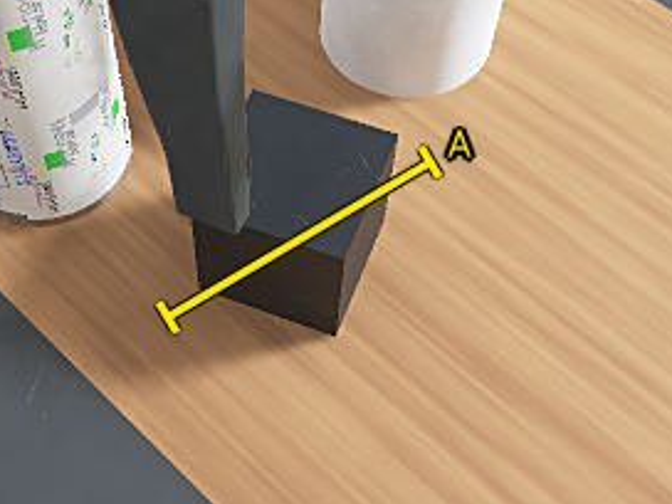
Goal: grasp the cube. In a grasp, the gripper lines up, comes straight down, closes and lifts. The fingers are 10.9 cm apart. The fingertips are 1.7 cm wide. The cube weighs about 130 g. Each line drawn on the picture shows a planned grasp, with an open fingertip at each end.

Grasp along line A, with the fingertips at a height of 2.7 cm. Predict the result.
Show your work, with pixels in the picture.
Open fingertips: [167, 317] and [430, 162]
Way in: clear.
The fingers overlap it by 2.5 cm from their tips.
Width at the pads: 6.5 cm
Once gripped, the pads press on it about 15° from head-on.
Weight: about 130 g
Center of mass: [294, 214], 1.1 cm horizontally from the middle of where it's gripped
The pads can hold that.
Answer: It's held firmly, and lifts cleanly.
